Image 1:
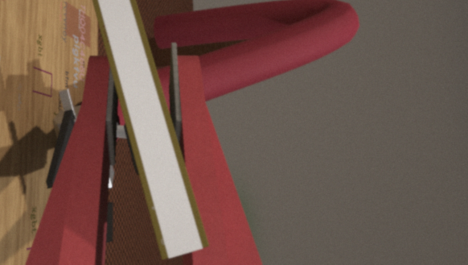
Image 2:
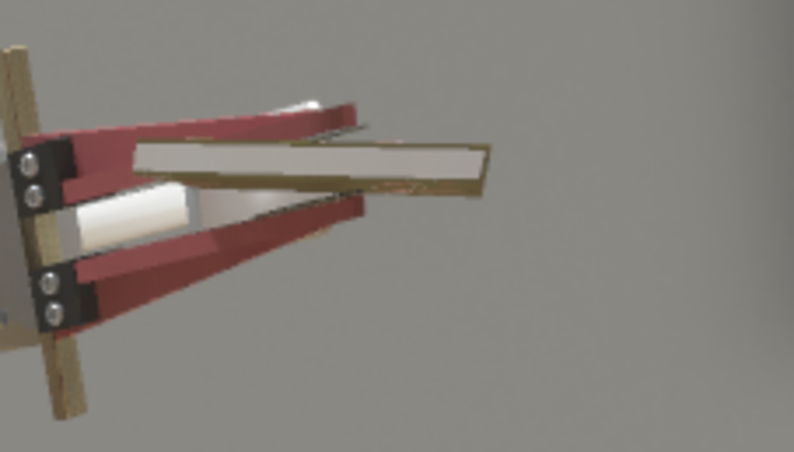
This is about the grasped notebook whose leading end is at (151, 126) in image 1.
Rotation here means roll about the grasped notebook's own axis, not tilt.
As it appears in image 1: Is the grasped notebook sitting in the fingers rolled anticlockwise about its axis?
yes

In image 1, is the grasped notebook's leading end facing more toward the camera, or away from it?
away

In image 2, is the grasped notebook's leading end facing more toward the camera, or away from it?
toward
